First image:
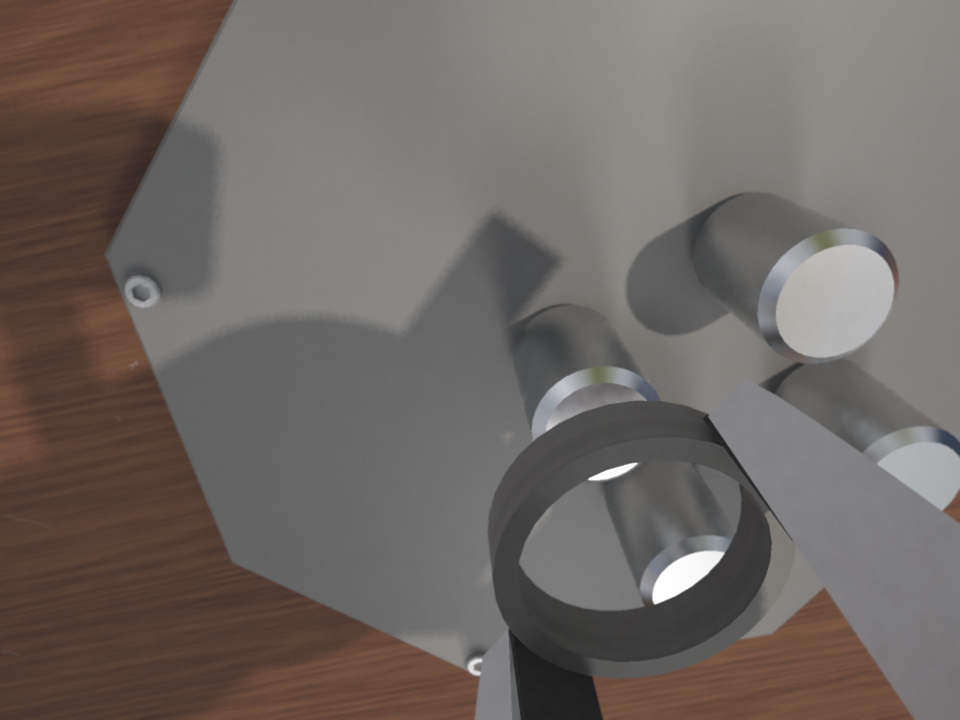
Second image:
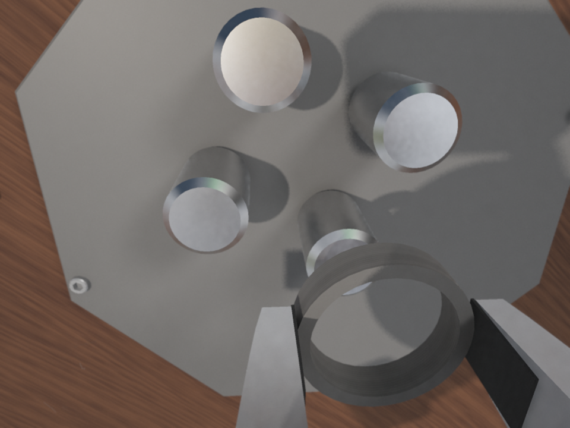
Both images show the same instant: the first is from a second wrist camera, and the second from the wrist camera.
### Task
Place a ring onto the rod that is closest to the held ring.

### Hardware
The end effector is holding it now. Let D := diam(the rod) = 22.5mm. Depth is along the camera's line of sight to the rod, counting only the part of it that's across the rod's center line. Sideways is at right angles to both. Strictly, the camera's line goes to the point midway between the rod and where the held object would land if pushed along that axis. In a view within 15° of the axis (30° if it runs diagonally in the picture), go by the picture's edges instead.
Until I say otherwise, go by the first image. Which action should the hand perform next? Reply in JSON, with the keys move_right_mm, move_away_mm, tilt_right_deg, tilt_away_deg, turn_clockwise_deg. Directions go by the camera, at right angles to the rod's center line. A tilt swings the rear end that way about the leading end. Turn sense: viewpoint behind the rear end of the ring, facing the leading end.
{"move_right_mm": 1.7, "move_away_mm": -1.3, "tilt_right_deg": 0, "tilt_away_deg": 0, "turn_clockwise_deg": 0}
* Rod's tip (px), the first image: x=600, y=432
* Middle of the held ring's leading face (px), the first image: x=626, y=522
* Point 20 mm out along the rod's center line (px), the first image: x=632, y=506
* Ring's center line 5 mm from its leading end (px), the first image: x=635, y=546
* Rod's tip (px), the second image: x=346, y=267
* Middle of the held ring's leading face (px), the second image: x=373, y=314
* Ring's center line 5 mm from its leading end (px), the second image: x=379, y=328
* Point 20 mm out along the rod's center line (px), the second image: x=363, y=312
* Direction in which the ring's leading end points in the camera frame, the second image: [-0.06, -0.41, 0.91]
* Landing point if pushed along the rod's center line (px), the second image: x=354, y=266
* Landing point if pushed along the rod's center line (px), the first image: x=593, y=443
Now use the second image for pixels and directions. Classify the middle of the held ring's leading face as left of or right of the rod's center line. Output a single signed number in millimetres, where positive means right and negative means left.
2.1
